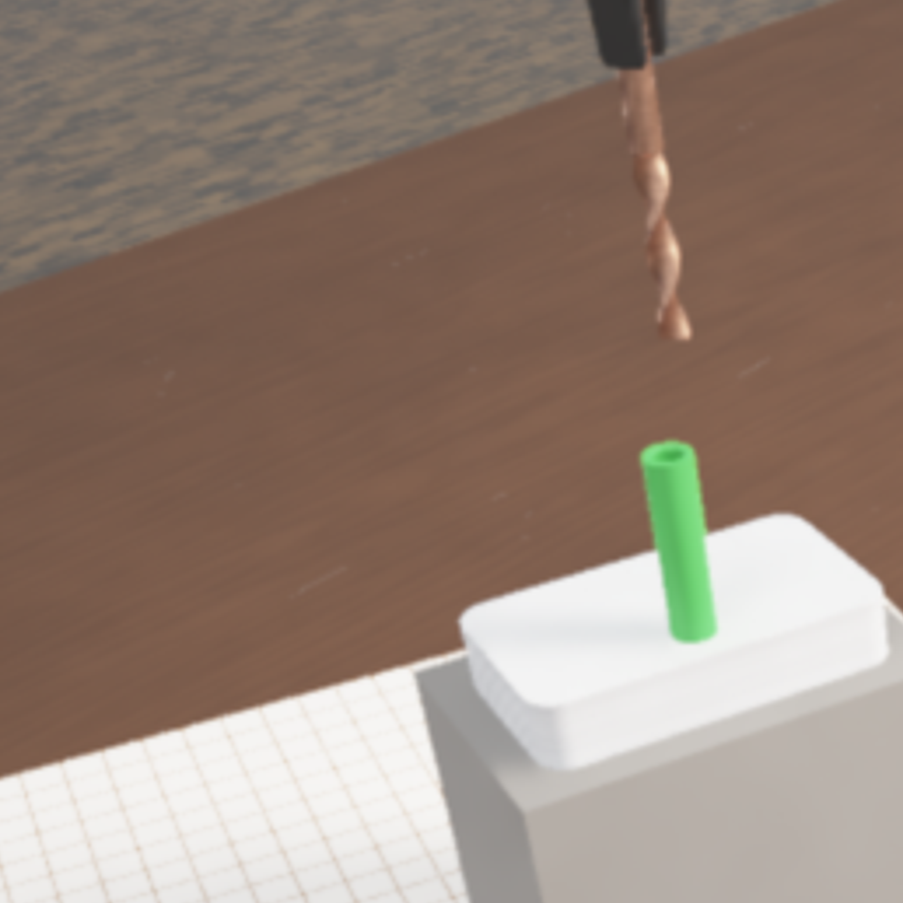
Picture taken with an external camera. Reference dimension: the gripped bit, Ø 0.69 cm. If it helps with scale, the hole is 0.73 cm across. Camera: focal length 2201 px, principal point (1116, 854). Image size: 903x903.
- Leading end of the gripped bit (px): (673, 336)
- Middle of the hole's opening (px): (667, 454)
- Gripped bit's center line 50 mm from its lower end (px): (639, 98)
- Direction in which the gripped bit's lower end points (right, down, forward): [0.02, 0.81, 0.59]
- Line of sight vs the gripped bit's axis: 68°
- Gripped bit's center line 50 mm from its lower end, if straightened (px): (639, 98)
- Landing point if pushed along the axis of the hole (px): (693, 468)
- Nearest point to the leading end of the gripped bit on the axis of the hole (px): (647, 323)
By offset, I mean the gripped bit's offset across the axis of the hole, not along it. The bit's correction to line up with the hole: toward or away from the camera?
Away
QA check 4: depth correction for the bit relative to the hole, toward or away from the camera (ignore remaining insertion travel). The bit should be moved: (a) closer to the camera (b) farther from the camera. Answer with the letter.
b
